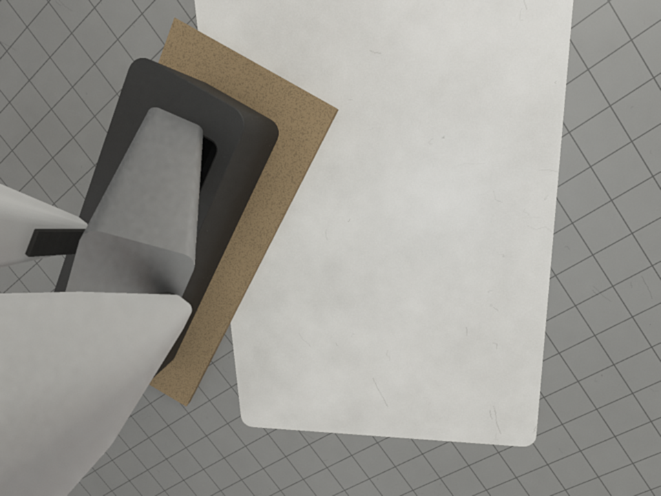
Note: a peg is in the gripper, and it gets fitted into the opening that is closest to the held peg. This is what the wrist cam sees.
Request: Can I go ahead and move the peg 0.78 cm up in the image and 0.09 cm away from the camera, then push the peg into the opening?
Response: Not yet. That move goes the wrong way. Swing the peg's rear end 20.0° up in the image and 25.2° away from the camera, pivoting on its tip. Shift the peg 0.78 cm down in the image and 0.09 cm away from the camera. Then slide it straight in.
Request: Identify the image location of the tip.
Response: (167, 148)
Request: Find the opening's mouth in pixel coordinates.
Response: (183, 163)
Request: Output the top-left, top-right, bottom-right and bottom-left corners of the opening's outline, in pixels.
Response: (173, 119), (218, 145), (193, 205), (150, 180)
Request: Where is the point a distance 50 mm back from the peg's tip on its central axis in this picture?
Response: (155, 189)
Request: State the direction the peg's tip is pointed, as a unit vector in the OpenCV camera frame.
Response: [-0.25, -0.54, 0.80]
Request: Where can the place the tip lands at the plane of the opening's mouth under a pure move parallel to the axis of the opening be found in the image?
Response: (183, 149)
